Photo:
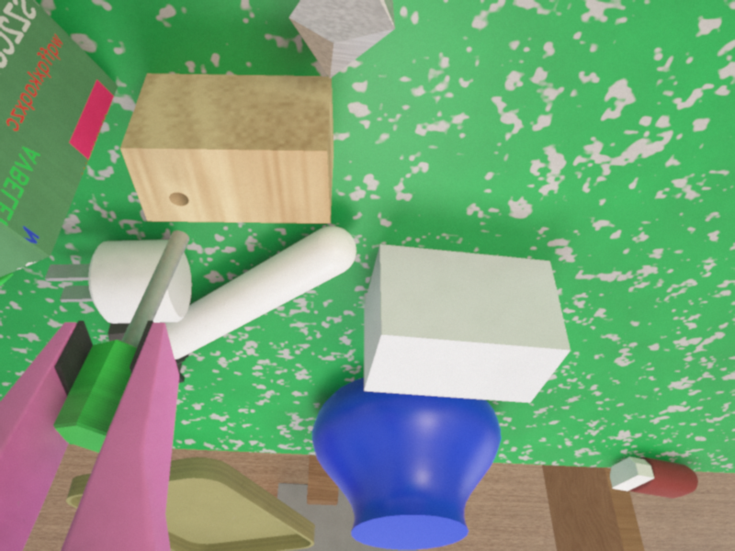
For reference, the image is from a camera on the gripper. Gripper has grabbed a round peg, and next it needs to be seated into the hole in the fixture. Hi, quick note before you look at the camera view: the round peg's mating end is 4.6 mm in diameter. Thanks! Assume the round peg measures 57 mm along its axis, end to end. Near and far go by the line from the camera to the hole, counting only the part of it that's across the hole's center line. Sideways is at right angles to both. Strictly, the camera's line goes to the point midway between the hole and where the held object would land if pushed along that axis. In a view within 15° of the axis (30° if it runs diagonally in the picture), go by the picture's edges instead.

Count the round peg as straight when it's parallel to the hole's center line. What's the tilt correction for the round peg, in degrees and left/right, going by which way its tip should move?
9° left

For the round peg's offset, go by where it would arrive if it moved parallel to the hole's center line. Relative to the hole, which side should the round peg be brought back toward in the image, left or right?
Left

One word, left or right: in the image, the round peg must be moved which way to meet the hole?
left
